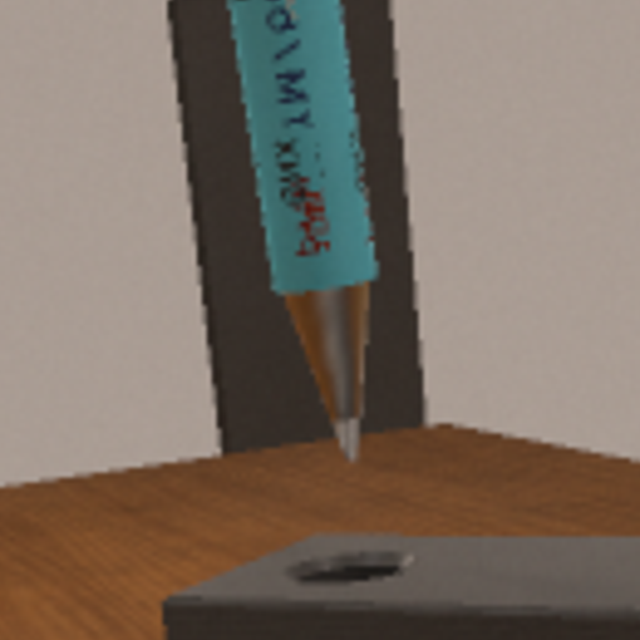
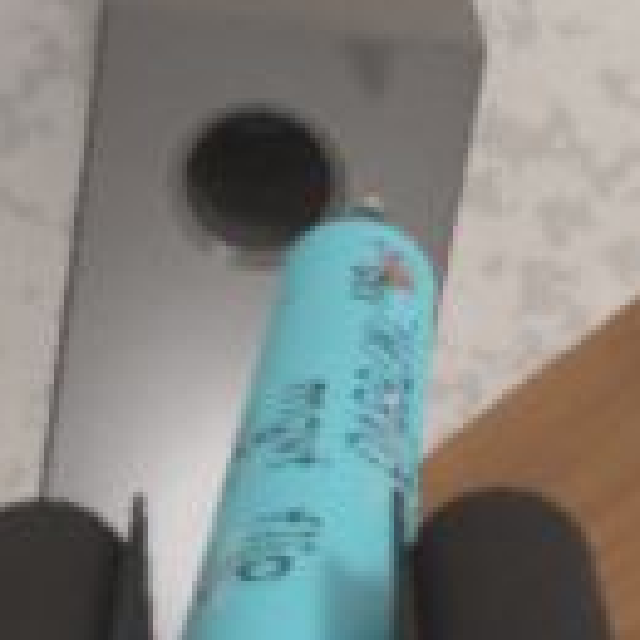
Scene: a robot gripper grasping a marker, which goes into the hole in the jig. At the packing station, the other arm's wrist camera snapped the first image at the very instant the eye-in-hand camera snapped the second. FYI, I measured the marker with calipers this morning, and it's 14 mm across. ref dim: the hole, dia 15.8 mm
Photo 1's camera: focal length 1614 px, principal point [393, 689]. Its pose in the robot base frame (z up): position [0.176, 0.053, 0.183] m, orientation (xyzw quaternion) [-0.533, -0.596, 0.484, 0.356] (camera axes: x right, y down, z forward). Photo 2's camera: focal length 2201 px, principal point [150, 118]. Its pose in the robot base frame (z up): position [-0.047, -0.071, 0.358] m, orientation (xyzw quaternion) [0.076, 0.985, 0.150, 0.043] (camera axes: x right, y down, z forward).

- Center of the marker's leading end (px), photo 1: [352, 460]
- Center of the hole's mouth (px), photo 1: [350, 567]
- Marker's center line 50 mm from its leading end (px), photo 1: [296, 82]
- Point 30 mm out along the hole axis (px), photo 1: [327, 341]
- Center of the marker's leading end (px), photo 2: [372, 204]
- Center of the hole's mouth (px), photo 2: [257, 187]
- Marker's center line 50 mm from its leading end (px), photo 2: [335, 411]
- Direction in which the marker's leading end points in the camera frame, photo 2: [0.15, -0.29, 0.95]
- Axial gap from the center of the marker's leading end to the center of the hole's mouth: 13 mm
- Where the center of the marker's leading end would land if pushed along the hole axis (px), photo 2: [368, 163]
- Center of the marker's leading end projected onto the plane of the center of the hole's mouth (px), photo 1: [360, 549]
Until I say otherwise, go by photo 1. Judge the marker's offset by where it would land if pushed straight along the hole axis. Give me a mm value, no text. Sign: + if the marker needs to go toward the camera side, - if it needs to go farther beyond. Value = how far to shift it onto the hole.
12
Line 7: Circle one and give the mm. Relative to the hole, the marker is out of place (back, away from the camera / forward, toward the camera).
Back, away from the camera, 12 mm
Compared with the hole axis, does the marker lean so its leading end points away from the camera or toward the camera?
Away
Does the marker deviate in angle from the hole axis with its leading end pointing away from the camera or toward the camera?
Away
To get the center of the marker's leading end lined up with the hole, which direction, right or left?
Left
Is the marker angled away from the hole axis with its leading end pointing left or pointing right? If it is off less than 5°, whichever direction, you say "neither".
neither
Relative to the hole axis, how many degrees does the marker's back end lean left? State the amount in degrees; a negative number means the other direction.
2.7
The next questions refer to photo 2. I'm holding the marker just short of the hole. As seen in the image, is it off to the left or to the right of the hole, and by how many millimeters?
To the right, 12 mm
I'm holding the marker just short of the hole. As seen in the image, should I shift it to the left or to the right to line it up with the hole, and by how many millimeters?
To the left, 12 mm
